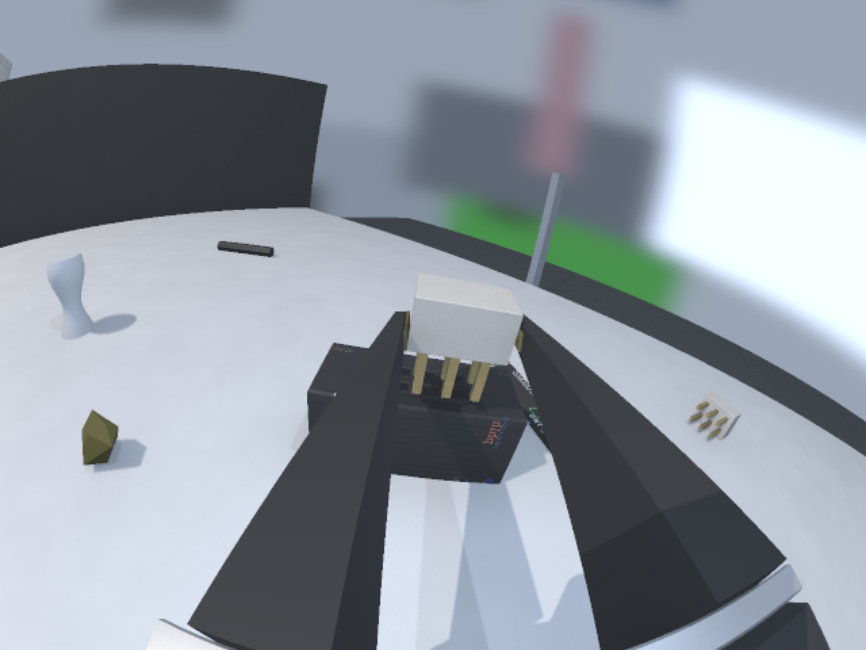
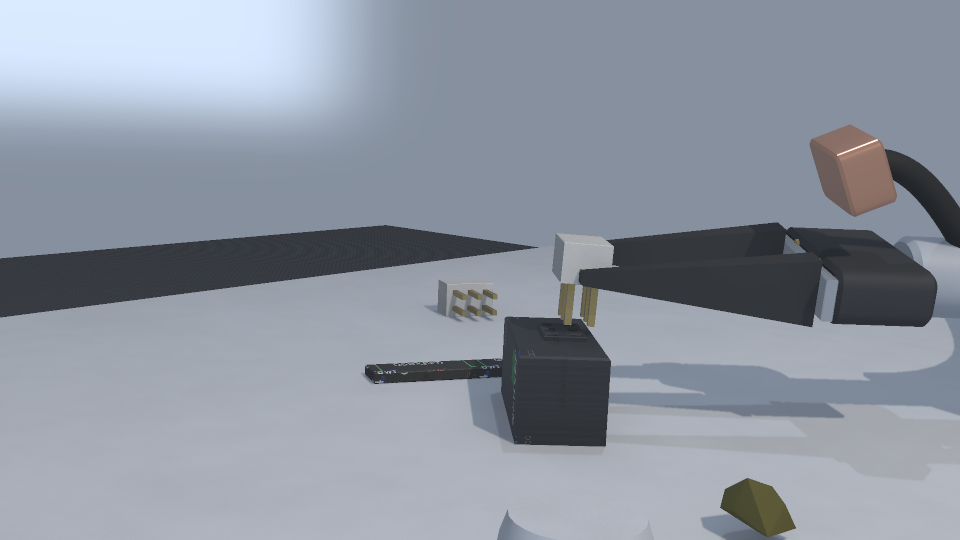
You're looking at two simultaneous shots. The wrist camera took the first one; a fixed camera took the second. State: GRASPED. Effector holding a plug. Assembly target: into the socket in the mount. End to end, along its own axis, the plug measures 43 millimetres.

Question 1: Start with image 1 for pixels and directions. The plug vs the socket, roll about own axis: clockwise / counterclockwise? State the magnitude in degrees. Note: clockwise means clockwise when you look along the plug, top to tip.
0°
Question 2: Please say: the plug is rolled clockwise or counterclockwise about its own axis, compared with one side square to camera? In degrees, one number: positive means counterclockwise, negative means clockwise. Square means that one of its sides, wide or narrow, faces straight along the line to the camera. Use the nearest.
10
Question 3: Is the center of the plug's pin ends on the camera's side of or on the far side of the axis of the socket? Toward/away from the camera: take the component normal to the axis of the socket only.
camera's side
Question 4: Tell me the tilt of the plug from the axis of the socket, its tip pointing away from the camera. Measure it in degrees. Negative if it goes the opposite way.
3
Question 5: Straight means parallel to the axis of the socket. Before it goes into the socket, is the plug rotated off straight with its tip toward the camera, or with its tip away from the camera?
It's rotated with its tip away from the camera.
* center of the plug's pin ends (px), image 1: (445, 386)
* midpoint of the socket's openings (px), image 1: (430, 381)
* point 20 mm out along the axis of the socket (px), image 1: (438, 342)
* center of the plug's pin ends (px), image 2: (575, 320)
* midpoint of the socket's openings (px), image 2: (561, 329)
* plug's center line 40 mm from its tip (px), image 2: (583, 244)
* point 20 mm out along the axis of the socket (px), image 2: (563, 291)
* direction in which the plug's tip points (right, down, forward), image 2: [-0.09, 0.98, 0.15]
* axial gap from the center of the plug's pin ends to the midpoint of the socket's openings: 4.0 mm
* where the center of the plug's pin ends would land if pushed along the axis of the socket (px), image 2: (575, 327)
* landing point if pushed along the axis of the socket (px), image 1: (443, 393)
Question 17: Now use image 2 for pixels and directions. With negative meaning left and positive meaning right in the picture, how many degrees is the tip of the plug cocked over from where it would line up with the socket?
-3°
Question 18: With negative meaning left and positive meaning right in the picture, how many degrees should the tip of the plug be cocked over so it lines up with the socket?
3°
